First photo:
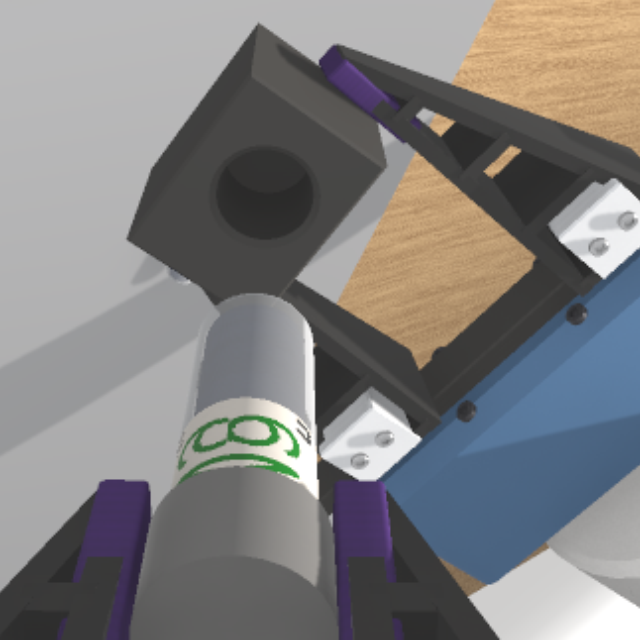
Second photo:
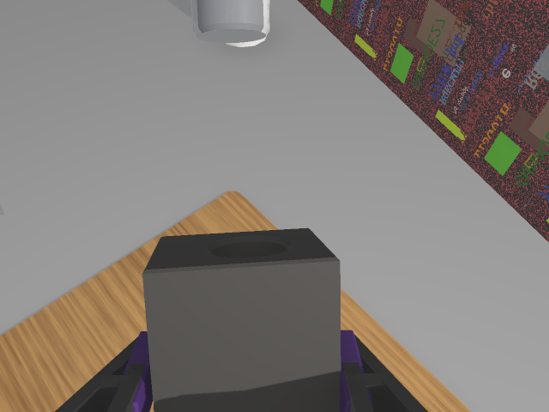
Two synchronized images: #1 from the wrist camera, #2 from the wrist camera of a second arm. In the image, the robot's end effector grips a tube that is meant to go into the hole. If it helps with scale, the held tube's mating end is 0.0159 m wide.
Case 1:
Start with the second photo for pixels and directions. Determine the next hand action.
Move the tube 2 mm to the right and 1 mm away from the viewer. Then push it straight in.
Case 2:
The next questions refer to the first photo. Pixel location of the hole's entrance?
(264, 197)
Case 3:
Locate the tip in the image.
(255, 340)
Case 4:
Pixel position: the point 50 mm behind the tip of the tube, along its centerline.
(235, 616)
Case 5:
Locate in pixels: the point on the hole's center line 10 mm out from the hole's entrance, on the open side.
(263, 221)
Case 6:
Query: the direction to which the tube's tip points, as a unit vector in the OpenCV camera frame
[0.00, -0.36, 0.93]
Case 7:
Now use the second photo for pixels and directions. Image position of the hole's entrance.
(249, 245)
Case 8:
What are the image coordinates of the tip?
(231, 36)
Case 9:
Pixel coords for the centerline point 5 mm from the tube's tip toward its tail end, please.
(230, 10)
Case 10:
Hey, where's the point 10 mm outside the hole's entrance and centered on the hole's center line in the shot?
(247, 202)
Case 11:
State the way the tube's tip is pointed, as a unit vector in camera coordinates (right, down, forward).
[0.03, 0.98, 0.17]
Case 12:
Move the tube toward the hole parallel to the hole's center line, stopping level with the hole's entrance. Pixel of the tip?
(241, 247)
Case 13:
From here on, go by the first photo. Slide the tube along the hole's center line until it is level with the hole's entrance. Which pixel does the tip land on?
(264, 210)
